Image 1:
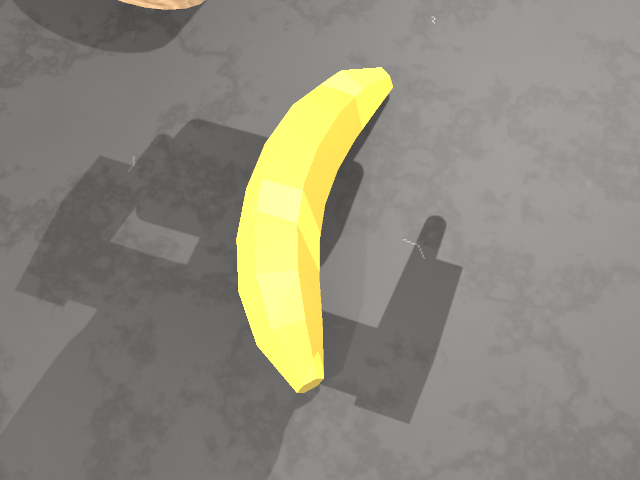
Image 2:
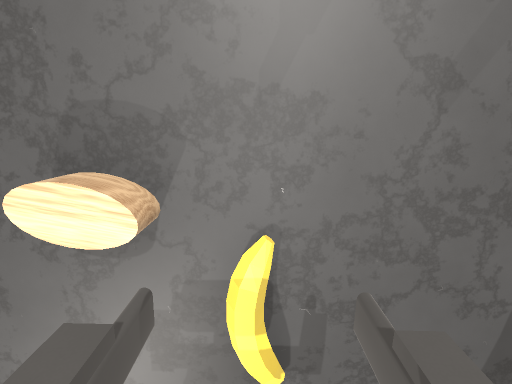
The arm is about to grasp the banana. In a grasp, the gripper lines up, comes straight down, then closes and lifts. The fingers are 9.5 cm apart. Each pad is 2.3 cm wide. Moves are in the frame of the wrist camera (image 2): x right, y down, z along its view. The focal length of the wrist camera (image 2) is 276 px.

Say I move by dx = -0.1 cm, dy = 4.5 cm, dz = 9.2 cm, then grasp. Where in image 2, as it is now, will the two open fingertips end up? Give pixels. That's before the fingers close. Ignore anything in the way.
(194, 316) and (311, 318)

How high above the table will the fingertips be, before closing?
0.4 cm

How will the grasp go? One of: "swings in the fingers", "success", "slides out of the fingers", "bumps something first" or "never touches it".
success

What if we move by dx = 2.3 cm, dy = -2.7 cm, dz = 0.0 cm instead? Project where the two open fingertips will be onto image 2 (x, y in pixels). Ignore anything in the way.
(202, 250) and (401, 254)

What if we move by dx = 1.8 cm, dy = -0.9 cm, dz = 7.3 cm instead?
(215, 254) and (343, 256)
